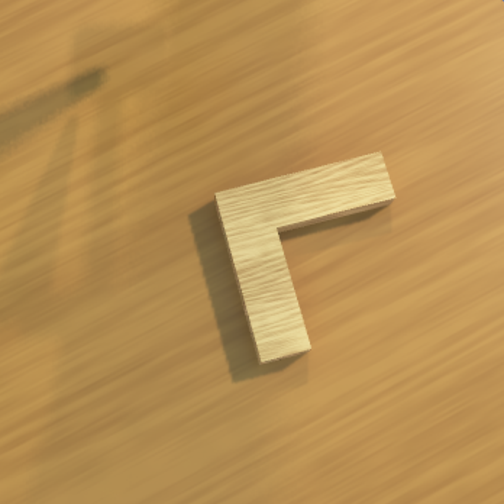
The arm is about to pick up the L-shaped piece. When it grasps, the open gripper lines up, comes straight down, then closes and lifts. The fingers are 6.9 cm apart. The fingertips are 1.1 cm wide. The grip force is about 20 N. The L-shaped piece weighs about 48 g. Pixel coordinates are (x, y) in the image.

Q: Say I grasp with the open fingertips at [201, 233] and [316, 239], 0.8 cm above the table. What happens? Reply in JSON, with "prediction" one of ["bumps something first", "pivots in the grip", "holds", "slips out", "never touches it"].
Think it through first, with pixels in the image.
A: Way in: clear.
The fingers overlap it by 0.7 cm from their tips.
Width at the pads: 3.3 cm
Once gripped, the pads press on it about 15° from head-on.
Weight: about 48 g
Center of mass: [288, 238], 2.2 cm horizontally from the middle of where it's gripped
The pads can hold that.
Answer: {"prediction": "holds"}
